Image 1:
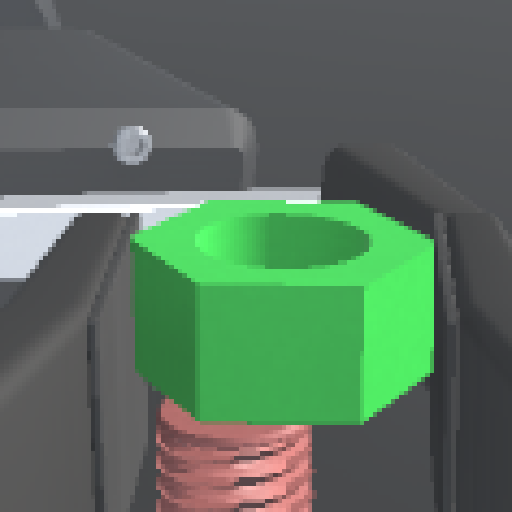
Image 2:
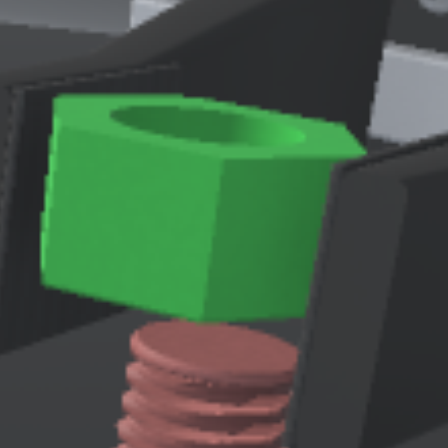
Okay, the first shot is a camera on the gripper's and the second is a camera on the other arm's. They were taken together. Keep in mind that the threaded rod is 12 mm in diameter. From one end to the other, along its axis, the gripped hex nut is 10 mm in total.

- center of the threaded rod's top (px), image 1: (233,407)
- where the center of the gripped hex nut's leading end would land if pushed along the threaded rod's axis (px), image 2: (179,328)
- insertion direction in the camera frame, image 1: [0.00, 0.95, 0.30]
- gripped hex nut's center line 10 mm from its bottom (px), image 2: (206,128)

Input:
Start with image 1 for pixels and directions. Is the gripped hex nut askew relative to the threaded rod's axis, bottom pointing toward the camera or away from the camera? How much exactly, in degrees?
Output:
0 degrees

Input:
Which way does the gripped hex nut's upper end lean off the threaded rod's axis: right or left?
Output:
right

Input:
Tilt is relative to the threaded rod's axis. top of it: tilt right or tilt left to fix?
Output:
left
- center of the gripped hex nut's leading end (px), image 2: (187,280)
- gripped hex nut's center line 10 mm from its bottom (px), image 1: (283,242)
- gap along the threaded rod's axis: 3 mm

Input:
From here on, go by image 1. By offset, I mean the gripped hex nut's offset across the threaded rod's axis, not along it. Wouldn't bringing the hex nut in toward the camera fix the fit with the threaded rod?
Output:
No

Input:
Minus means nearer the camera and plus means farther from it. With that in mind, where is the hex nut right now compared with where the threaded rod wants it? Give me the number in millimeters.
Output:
-1 mm
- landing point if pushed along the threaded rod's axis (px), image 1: (281,414)
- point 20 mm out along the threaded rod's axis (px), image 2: (271,35)
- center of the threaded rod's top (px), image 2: (220,345)
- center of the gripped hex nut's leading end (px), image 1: (281,372)

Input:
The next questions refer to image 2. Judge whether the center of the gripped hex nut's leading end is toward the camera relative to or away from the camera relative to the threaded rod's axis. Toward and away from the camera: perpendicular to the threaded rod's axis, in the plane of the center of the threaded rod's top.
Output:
away

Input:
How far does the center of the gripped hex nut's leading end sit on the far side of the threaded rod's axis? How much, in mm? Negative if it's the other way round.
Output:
3
